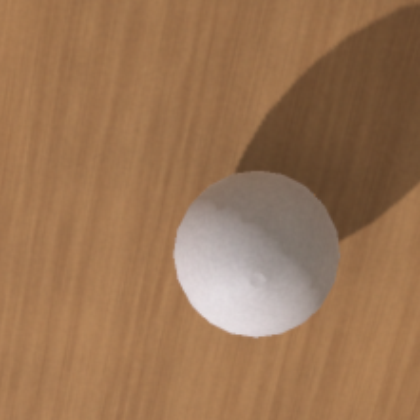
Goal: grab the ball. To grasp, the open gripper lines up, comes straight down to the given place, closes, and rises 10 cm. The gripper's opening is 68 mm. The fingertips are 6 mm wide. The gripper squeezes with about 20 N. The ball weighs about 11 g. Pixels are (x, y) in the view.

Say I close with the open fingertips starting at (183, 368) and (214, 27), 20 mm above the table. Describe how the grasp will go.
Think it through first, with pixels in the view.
Way in: clear.
The fingers overlap it by 10 mm from their tips.
They only catch its edge, so the first finger pushes it aside.
Answer: A finger catches its edge, and pushes it aside.
